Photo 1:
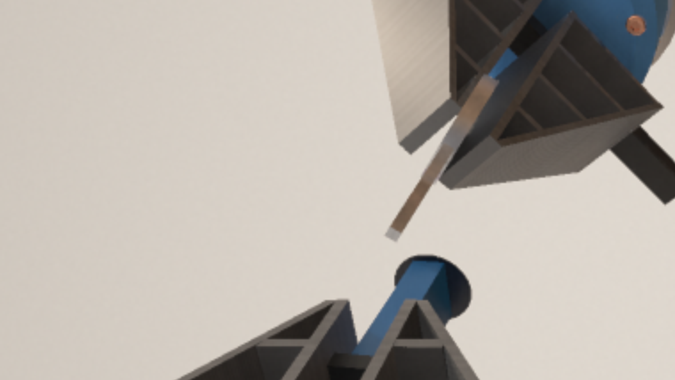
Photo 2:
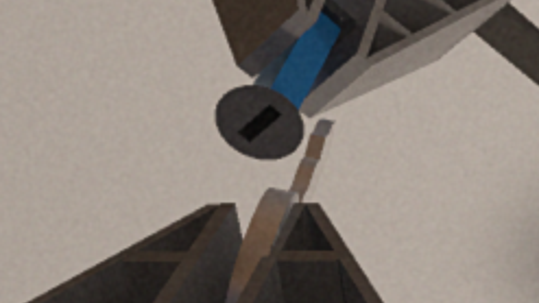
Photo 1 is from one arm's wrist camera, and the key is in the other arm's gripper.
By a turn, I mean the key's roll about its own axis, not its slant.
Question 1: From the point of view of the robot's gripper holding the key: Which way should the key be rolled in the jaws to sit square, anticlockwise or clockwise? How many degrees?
Anticlockwise, 15°

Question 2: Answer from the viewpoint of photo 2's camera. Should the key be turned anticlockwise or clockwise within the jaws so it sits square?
Anticlockwise

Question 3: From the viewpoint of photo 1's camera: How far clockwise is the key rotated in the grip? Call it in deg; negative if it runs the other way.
-15

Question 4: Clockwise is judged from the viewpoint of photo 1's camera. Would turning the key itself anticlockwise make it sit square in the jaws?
No
